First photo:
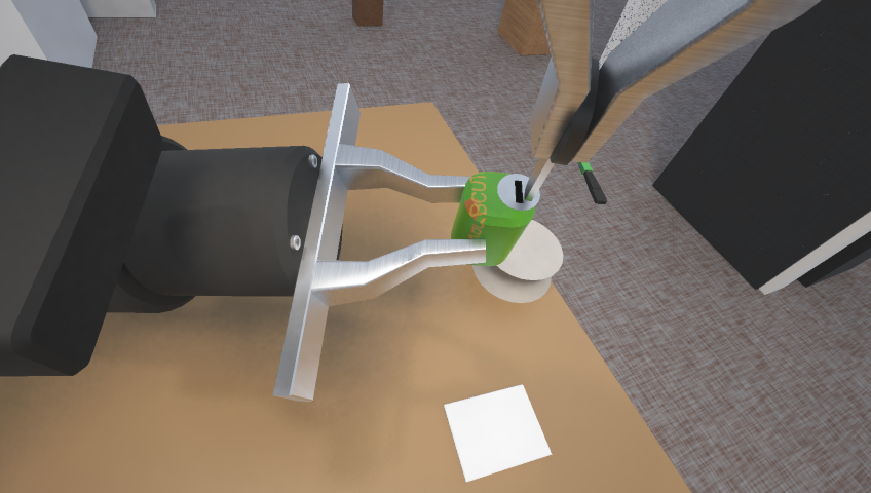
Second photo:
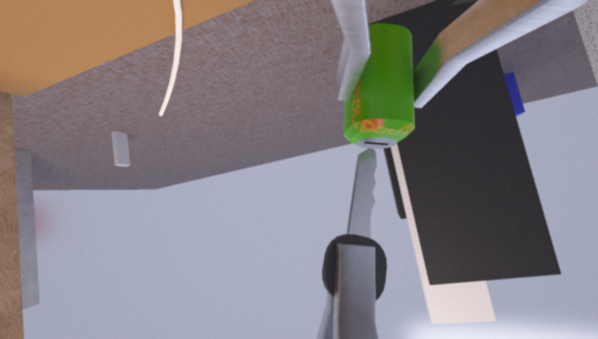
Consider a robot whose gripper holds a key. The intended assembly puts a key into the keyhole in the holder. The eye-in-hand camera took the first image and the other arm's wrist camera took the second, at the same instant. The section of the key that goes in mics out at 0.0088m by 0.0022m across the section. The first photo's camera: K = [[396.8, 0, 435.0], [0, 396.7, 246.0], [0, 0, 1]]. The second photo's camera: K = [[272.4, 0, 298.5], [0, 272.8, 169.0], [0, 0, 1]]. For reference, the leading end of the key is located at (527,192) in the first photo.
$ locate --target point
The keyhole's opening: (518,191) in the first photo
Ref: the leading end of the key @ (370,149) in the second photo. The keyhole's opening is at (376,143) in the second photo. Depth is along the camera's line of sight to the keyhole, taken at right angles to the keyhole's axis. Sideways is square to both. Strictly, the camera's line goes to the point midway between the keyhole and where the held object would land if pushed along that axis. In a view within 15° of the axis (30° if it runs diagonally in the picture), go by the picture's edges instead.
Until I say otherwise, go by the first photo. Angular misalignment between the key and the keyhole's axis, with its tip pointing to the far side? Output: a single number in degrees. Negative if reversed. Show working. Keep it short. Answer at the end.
If it were straight, the key would be seen about 38° from end-on
It's seen about 28° from end-on
Its rear end leans 38 - 28 = 10° to the near side, so its tip points to the far side
=> 10
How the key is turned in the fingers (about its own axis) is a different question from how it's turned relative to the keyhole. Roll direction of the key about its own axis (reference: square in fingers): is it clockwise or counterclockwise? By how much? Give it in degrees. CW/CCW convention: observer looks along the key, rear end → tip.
Clockwise, 8°
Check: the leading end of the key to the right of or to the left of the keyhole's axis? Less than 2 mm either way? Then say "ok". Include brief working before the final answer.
Tip at (527,192), keyhole at (518,191)
Gap along the axis ≈ 1.9 mm
Pushed straight in, it lands at (526,195)
Its miss has a component of 8.3 px right
Scale that way ≈ 2.98 px/mm
Offset = 8.3 / 2.98 = 2.8 mm
=> Right
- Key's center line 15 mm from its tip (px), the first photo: (539,171)
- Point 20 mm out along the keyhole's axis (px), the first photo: (538,154)
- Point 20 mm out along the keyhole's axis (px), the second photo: (376,196)
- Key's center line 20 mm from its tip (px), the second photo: (363,200)
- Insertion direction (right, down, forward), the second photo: [0.05, -0.98, 0.19]
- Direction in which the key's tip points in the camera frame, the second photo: [0.20, -0.94, 0.29]
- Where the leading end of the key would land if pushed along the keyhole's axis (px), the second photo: (370,144)
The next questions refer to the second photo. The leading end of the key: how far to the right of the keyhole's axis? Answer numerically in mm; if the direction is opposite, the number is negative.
-2.1
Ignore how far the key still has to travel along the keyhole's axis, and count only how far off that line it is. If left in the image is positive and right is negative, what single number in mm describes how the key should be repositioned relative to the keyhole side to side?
-2.1 mm
